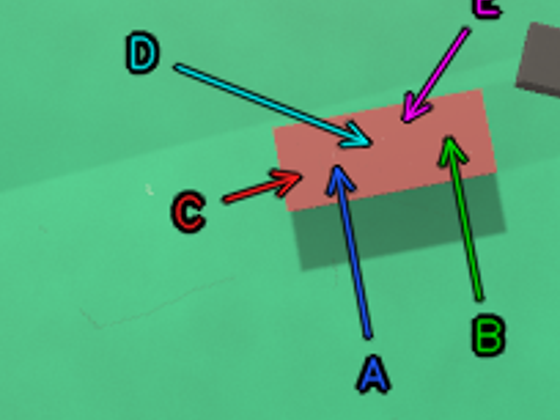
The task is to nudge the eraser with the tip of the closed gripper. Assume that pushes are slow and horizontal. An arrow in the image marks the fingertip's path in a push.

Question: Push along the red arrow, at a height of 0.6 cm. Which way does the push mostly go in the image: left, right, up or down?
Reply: right

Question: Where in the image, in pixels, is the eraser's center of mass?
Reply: (385, 151)

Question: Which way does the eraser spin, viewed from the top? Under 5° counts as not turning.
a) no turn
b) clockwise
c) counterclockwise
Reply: a
